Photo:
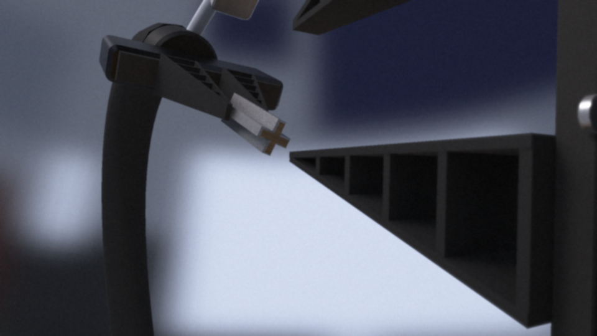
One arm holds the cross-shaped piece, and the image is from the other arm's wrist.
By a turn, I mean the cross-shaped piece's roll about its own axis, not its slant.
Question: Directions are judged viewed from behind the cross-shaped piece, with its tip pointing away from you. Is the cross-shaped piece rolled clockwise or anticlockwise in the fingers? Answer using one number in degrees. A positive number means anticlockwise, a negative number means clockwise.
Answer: 14

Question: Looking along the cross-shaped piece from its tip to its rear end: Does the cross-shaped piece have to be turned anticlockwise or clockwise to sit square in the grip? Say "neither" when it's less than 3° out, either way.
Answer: anticlockwise

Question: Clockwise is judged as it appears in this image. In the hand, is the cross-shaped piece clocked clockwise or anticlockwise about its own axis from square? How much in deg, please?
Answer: clockwise, 14°

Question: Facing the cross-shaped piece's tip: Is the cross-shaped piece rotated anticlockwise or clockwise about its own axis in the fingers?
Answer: clockwise
